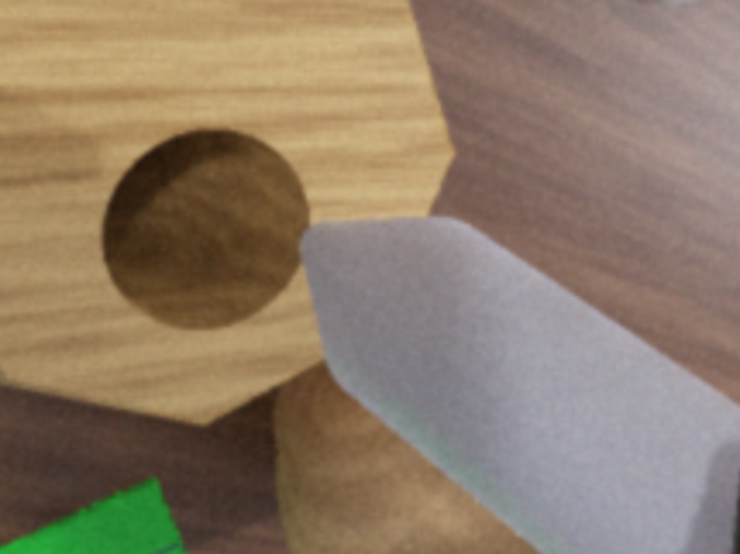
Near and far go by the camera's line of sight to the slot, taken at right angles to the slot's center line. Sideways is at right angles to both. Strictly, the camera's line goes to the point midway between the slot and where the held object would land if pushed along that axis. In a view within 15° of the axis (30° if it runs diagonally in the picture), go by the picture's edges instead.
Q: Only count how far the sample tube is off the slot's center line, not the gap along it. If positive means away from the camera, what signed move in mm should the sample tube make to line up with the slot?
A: -2.3 mm
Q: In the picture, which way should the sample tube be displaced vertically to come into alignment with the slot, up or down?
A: Down
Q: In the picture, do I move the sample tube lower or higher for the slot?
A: Move it lower in the picture.
